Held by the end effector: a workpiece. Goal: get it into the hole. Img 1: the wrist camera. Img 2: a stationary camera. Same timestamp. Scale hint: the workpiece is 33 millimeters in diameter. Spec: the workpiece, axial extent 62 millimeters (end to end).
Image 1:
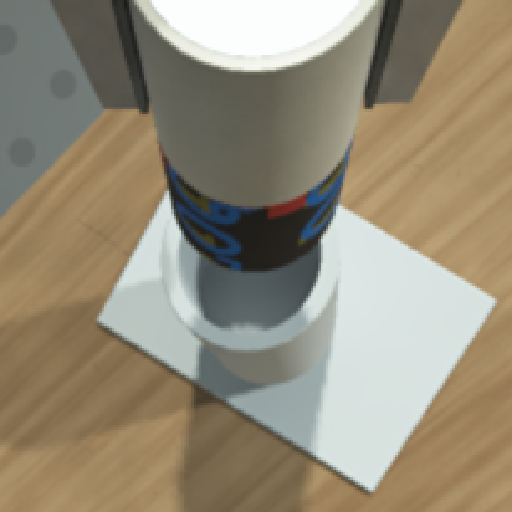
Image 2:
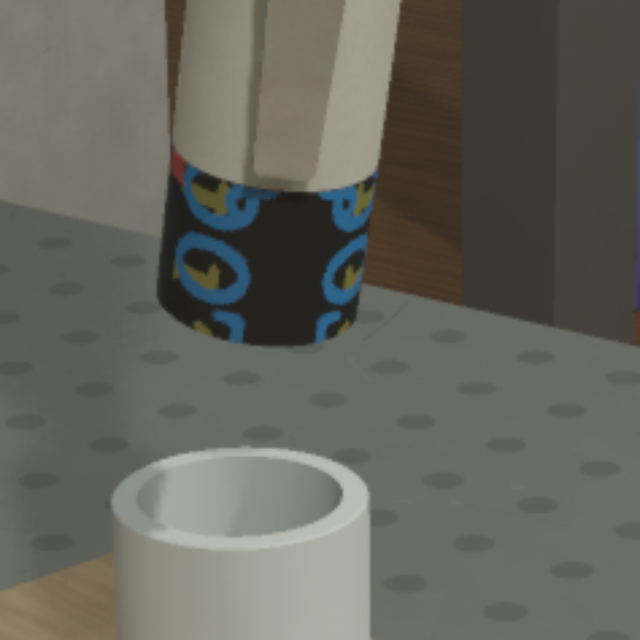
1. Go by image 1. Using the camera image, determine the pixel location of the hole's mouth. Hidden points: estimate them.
[248, 257]
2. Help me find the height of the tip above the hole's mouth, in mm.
36 mm
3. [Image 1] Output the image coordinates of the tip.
[254, 187]
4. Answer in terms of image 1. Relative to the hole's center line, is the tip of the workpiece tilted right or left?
Left
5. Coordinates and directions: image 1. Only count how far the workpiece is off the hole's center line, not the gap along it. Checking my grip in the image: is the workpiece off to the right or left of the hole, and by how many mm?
Right, 5 mm
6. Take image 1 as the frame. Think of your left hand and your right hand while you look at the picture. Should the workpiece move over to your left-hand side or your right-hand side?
It should move over to the left-hand side.
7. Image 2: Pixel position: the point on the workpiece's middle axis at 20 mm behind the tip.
[270, 189]
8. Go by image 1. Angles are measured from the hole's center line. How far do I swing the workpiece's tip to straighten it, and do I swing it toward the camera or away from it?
6°, away from the camera
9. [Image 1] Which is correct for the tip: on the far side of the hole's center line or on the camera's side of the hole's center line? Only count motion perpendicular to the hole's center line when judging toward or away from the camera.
Far side
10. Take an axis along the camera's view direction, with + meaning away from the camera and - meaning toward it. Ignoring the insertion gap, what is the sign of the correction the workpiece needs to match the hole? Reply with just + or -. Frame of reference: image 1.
-
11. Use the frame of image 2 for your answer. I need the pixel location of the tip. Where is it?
[256, 302]
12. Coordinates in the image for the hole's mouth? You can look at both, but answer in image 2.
[239, 495]
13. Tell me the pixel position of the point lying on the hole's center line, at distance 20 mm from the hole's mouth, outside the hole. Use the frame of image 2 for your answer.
[236, 384]
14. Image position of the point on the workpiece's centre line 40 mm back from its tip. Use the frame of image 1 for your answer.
[256, 48]
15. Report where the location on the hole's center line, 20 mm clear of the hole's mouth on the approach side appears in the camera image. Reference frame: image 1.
[239, 233]
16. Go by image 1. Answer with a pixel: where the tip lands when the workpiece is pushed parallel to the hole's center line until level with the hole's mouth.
[267, 240]
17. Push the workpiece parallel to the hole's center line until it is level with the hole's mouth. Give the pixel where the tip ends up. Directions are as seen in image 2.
[261, 505]
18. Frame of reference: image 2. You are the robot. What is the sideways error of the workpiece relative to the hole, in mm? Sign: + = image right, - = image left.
+4 mm
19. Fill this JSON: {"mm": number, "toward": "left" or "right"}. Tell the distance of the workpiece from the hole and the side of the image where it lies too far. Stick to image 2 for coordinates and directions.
{"mm": 4, "toward": "right"}
